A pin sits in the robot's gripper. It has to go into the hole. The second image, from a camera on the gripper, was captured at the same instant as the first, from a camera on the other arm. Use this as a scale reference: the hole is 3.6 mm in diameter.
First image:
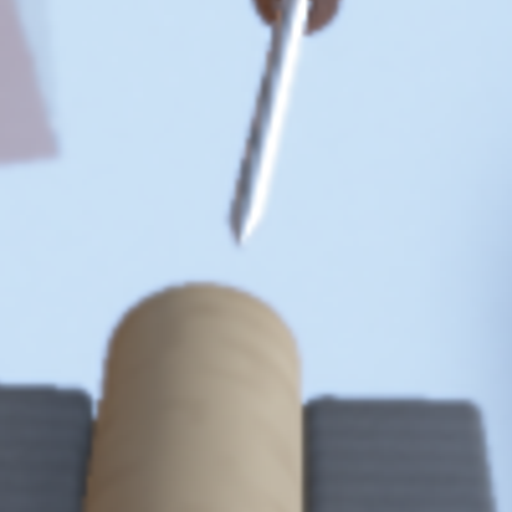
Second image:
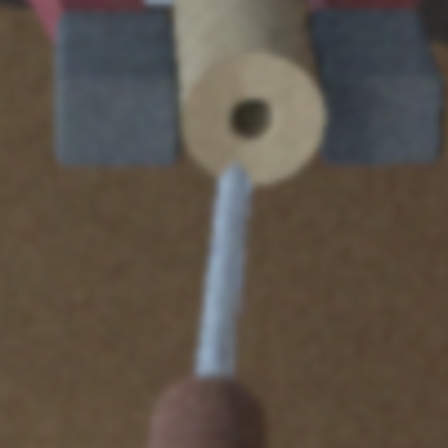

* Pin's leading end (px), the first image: (239, 246)
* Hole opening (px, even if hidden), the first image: (202, 367)
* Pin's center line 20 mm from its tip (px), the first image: (270, 110)
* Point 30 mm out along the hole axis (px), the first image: (216, 140)
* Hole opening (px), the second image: (253, 120)
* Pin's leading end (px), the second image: (237, 163)
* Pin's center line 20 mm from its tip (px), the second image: (225, 277)
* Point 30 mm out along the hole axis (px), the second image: (275, 281)
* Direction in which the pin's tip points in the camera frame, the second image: [0.10, -0.39, 0.92]
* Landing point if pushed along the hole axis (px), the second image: (230, 103)
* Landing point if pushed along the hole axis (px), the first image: (235, 347)
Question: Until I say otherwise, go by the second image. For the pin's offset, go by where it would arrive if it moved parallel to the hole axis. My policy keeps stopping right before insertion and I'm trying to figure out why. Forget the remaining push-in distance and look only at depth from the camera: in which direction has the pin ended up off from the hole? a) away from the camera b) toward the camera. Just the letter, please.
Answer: b
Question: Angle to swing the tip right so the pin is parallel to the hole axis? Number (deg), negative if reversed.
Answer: -5
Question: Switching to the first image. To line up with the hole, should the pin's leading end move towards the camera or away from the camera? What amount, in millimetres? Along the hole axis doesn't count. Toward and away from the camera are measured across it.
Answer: 1 mm away
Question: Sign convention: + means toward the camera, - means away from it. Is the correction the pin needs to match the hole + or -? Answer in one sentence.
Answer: The correction is -.
